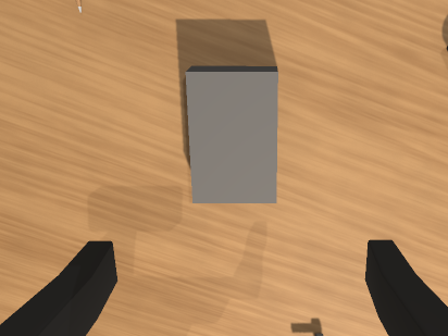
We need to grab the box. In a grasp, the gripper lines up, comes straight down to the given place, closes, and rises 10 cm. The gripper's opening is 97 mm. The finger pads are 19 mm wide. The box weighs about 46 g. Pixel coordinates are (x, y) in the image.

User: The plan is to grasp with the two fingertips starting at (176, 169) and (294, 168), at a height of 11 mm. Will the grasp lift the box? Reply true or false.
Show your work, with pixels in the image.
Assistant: Way in: clear.
The fingers overlap it by 15 mm from their tips.
Width at the pads: 67 mm
Once gripped, the pads press on it head-on.
Weight: about 46 g
Center of mass: (234, 135), 30 mm horizontally from the middle of where it's gripped
The pads can hold that.
Answer: true
